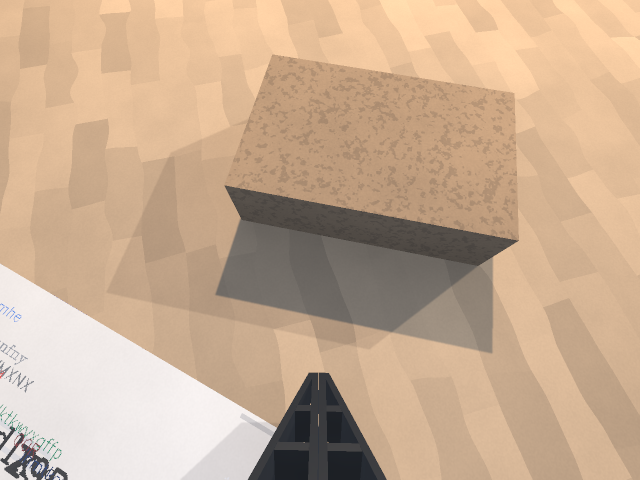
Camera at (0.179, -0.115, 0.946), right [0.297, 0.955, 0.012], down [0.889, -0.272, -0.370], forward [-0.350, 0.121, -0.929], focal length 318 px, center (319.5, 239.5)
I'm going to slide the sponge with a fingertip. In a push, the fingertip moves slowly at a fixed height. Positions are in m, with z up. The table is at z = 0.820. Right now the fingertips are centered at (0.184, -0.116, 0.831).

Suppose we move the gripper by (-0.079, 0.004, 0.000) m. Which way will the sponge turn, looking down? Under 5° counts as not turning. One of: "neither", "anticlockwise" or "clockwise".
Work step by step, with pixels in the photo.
The push goes from (318, 383) to (271, 182).
In the photo, it goes mostly up.
The center of mass is at (373, 158). Projected to the push's height, it's at (372, 163).
The push's line passes left of the center of mass.
Pushing up, left of the center of mass, turns it clockwise.
Answer: clockwise
